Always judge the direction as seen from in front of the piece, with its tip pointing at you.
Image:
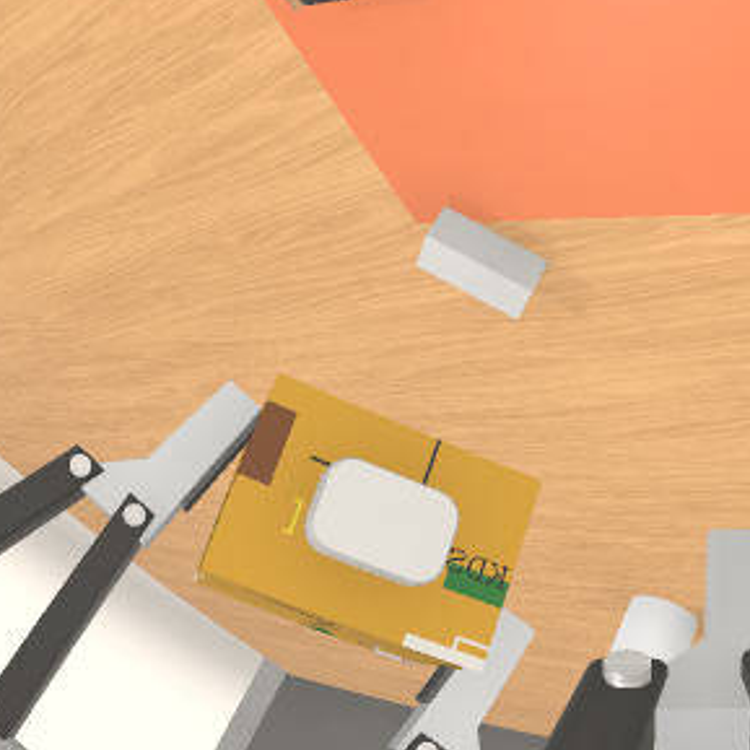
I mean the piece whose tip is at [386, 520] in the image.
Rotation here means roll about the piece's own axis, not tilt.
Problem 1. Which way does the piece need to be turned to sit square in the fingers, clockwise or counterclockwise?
Clockwise
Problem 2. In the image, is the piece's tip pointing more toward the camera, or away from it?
Toward
